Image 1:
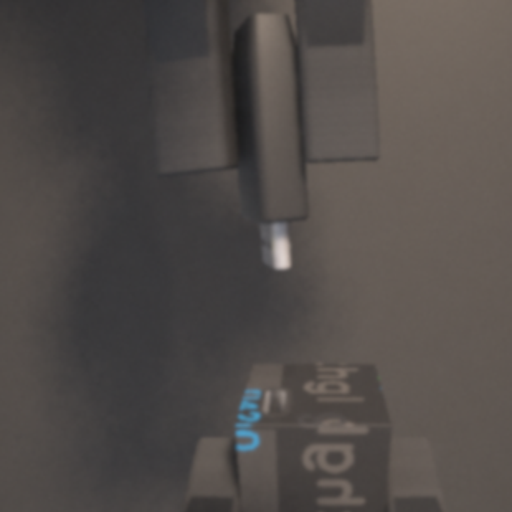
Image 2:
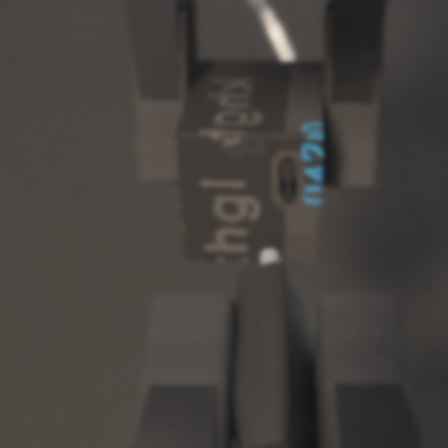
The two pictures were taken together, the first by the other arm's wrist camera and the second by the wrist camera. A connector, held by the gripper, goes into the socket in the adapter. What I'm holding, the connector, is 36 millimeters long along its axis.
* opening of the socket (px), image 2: (288, 180)

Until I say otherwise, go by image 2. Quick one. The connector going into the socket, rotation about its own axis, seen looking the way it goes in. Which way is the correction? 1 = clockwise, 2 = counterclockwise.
1
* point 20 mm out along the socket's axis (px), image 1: (271, 276)
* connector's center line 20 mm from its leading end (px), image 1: (266, 129)

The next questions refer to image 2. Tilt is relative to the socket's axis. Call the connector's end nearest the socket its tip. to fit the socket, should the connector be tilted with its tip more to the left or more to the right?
right

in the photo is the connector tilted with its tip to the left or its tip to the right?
left
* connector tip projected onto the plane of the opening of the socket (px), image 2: (283, 187)
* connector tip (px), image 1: (276, 265)
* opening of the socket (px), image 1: (274, 401)
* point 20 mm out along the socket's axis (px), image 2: (282, 257)
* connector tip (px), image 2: (276, 270)
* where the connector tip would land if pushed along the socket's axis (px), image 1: (279, 398)

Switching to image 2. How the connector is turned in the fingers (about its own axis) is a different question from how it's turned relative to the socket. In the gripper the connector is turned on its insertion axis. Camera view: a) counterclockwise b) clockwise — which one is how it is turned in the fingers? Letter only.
a
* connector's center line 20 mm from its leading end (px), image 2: (277, 374)

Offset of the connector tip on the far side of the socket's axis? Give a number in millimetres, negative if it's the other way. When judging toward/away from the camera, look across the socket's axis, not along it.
1.3

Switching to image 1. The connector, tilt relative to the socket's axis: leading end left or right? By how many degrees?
right, 3°

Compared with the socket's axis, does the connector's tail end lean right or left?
left
